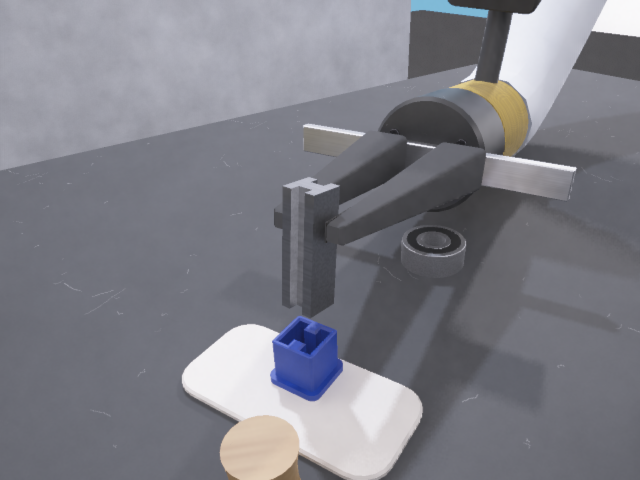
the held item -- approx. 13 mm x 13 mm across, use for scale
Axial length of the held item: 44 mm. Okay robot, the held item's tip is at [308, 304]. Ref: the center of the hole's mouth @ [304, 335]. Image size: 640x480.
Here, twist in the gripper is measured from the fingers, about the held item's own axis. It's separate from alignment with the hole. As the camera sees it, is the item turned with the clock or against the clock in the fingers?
with

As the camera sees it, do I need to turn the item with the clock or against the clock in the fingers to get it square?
against

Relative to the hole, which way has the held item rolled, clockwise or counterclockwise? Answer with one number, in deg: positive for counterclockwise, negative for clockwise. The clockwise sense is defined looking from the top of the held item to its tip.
-6

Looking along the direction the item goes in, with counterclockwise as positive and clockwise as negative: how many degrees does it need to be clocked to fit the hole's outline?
6°

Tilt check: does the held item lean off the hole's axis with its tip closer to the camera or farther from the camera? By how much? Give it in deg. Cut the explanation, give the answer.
closer, 6 deg

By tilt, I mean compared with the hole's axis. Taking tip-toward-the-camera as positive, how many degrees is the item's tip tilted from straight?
6 degrees

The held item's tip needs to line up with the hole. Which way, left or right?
left

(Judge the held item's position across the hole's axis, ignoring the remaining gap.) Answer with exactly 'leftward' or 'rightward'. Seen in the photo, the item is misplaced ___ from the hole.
rightward

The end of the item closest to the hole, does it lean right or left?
It leans left.

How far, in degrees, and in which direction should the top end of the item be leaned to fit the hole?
4° to the left

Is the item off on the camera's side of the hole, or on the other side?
the other side

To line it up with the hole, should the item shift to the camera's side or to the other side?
the camera's side

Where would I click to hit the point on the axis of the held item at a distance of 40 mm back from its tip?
[311, 197]

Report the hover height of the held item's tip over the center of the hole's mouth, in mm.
11.6 mm

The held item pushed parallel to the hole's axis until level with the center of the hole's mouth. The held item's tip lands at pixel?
[309, 330]

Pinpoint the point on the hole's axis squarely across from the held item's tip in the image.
[303, 309]

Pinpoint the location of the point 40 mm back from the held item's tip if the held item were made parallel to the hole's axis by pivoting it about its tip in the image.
[302, 202]

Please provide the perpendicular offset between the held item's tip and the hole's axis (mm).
3.3 mm
